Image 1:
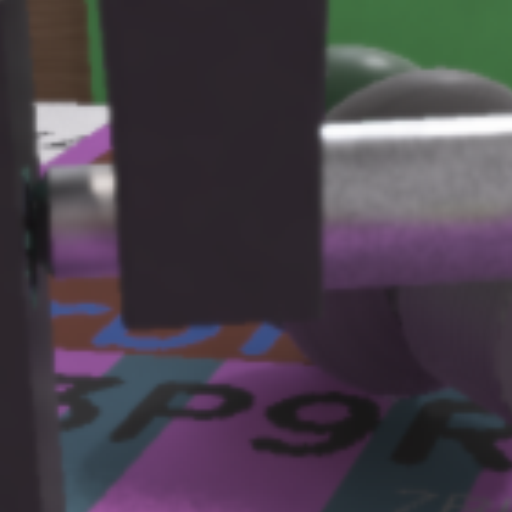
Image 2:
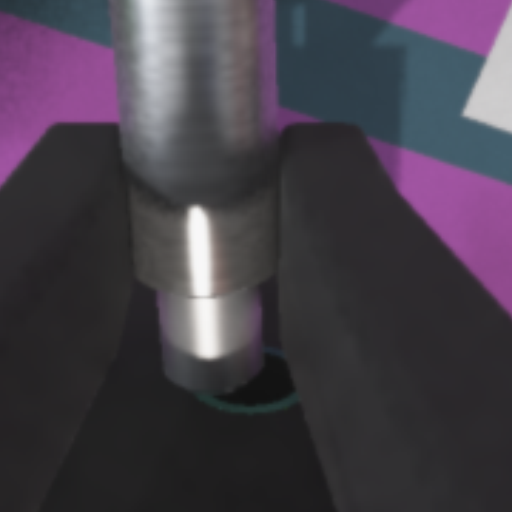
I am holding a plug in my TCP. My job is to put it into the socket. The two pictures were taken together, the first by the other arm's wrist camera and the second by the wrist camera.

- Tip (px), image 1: (35, 224)
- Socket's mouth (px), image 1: (30, 238)
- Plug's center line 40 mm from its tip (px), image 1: (439, 202)
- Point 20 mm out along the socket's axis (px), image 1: (235, 225)
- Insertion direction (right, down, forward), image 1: [-1.00, 0.04, 0.08]
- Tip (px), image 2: (214, 376)
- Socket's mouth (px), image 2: (250, 377)
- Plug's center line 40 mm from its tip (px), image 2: (192, 18)
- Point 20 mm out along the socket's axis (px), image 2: (250, 211)
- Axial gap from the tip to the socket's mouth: 0 mm
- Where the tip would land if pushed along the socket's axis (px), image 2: (214, 378)
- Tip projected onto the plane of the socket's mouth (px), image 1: (32, 224)
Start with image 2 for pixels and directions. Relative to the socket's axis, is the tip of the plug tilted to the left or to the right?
Right
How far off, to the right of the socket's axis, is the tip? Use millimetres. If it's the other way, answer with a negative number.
-4
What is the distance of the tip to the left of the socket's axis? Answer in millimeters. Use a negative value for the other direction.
4
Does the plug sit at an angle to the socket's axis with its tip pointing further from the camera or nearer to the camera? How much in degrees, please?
Nearer, 1°
